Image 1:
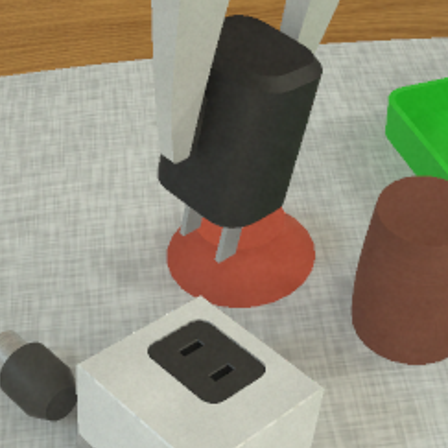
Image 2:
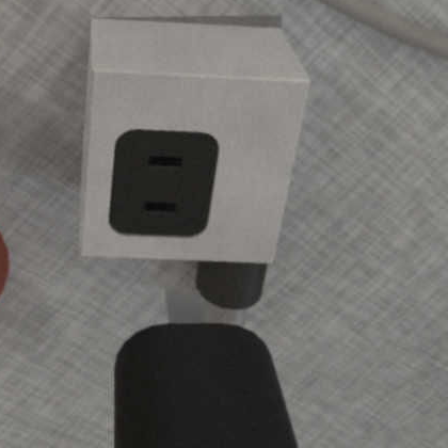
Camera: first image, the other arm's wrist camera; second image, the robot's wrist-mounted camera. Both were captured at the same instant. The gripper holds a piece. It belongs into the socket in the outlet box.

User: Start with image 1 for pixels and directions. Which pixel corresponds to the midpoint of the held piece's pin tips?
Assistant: (207, 244)

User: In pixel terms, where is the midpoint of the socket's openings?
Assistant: (206, 359)

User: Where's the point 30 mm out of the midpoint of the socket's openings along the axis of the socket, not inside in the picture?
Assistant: (215, 278)

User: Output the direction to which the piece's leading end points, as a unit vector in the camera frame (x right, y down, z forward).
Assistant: [-0.20, 0.65, 0.73]

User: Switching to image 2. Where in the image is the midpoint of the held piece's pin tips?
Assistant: (181, 321)

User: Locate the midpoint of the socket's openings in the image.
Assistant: (162, 185)

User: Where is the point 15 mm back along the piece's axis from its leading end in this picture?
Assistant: (189, 377)

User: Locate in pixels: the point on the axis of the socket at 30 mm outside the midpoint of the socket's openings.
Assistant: (176, 272)

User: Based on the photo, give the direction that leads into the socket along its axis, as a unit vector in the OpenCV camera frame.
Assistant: [-0.02, -0.43, 0.90]

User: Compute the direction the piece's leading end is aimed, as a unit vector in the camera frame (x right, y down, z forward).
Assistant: [0.00, -0.33, 0.94]

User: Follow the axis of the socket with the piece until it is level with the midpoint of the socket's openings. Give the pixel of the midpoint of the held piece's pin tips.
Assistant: (162, 199)

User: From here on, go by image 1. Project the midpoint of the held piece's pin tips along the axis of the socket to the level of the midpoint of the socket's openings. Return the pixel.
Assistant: (196, 353)

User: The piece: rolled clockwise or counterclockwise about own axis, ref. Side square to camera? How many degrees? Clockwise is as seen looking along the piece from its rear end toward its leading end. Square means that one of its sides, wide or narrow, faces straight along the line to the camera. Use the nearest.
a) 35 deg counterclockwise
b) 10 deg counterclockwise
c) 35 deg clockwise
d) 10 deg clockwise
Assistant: c

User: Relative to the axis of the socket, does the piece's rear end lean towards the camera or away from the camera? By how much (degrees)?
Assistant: 3 deg towards

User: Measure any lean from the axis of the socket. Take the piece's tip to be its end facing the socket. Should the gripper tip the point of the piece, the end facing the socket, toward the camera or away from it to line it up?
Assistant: Toward the camera

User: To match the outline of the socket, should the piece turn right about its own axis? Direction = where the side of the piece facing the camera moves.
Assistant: no

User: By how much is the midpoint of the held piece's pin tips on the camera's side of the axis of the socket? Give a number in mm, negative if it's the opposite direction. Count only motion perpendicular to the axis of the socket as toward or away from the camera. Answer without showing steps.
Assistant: -2.3

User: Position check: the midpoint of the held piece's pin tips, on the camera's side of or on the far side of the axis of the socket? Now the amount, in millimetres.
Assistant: 2.3 mm to the far side
